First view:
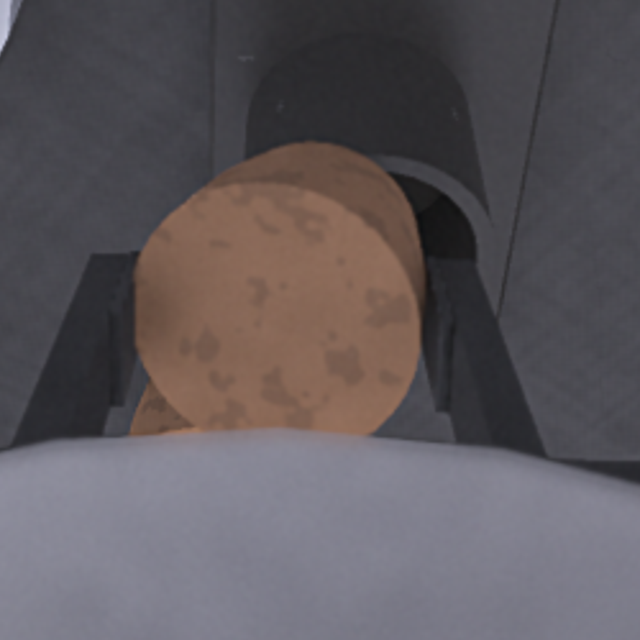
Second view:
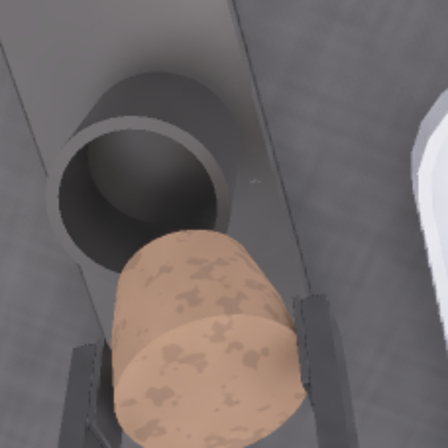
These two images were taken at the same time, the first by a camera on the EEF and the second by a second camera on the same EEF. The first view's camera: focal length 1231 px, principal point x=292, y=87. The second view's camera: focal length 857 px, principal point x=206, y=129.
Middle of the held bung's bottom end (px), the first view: x=317, y=238
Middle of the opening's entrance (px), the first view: x=366, y=258
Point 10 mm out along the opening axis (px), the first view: x=370, y=314
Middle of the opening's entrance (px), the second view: x=137, y=205
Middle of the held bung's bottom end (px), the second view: x=186, y=285
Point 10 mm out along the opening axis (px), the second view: x=126, y=230
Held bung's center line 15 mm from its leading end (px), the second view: x=205, y=352
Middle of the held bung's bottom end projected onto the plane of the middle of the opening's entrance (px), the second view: x=193, y=256
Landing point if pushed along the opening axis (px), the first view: x=316, y=183
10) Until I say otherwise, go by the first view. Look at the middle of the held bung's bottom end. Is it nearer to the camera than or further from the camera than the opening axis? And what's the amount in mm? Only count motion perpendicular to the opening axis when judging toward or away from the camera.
12 mm nearer
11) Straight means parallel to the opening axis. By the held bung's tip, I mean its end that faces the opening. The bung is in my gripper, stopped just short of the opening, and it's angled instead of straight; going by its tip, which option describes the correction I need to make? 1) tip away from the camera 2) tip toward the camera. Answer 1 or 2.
2
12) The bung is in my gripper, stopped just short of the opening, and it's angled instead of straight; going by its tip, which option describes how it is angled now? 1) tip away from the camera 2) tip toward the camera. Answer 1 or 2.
1
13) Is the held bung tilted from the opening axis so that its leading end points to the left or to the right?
Right
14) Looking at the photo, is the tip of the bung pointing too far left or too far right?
It's pointing too far right.
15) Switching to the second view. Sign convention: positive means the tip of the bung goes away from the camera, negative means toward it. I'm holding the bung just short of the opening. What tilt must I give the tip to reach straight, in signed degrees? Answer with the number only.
8
